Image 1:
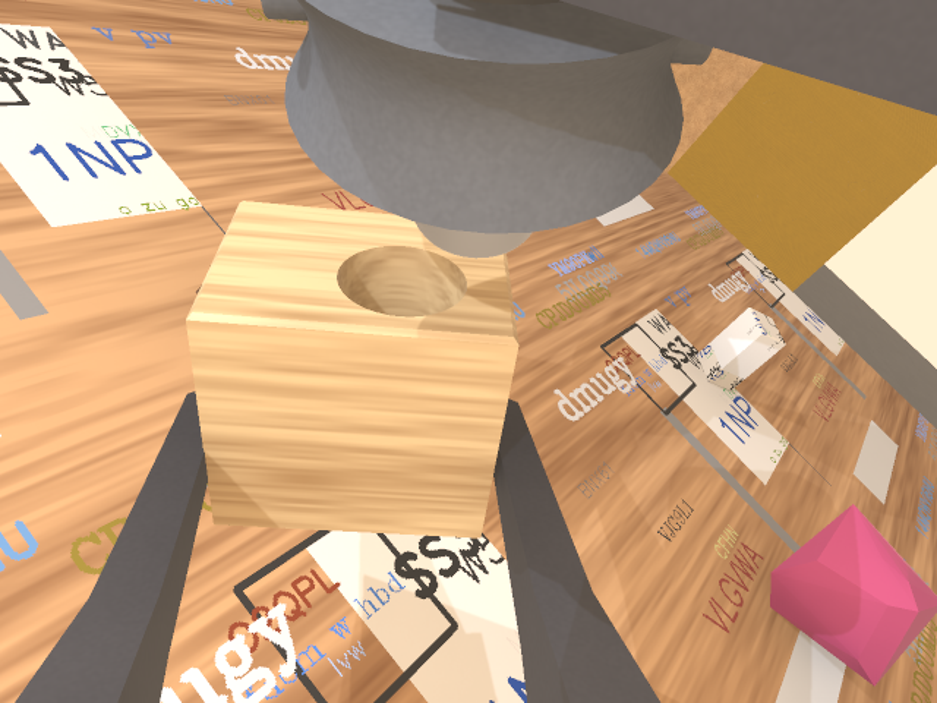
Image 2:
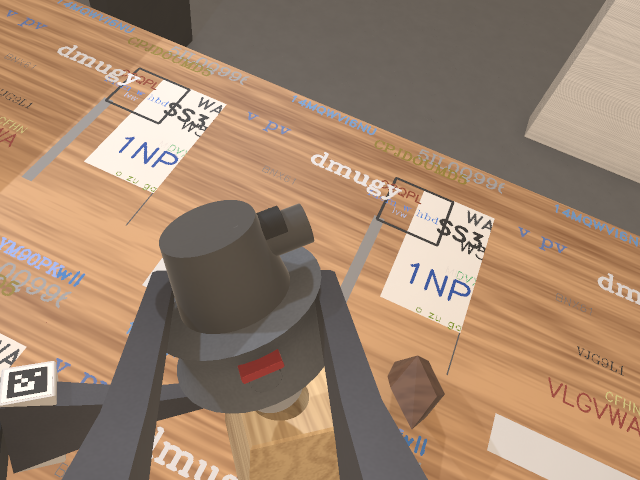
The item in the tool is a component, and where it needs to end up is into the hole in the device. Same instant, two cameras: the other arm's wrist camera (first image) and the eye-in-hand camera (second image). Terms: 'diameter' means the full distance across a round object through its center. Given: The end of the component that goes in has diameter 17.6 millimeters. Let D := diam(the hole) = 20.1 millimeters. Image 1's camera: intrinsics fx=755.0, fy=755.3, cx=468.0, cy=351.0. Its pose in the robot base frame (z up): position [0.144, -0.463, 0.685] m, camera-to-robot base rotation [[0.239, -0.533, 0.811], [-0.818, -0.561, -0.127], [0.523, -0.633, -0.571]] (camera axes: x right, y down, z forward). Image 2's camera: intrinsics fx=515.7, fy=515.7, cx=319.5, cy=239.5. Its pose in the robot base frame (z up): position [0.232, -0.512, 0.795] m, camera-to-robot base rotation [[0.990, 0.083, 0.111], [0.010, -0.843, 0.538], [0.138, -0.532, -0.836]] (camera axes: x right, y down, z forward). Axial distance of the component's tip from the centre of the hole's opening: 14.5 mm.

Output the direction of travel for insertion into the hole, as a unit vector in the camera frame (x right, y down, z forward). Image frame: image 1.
[-0.12, 0.79, 0.61]
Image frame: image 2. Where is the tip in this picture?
(276, 389)
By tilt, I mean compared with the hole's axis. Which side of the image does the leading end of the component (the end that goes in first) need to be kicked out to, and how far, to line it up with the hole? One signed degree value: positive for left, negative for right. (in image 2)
18°
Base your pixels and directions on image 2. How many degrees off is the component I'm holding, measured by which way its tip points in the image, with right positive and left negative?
18°
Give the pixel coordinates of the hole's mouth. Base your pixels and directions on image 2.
(279, 395)
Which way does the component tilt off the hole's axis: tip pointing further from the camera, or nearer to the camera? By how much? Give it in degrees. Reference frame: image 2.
2 degrees further
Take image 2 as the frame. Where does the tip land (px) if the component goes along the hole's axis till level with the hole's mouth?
(274, 420)
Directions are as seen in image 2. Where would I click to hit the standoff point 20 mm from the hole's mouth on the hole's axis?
(282, 352)
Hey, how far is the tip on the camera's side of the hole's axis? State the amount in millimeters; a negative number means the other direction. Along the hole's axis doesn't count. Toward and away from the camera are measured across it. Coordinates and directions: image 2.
10.2
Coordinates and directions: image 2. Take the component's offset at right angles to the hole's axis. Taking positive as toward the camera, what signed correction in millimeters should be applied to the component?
-10.2 mm
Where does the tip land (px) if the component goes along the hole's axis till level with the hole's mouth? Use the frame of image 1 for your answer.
(463, 299)
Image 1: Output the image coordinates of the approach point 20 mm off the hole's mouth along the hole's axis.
(411, 157)
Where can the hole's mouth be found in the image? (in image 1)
(402, 279)
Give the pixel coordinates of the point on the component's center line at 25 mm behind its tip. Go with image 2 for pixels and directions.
(251, 331)
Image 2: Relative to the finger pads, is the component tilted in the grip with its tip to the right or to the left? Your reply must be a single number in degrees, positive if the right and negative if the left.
18
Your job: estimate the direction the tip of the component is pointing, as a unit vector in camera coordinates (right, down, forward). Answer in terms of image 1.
[-0.06, 0.57, 0.82]
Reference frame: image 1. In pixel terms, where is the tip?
(475, 213)
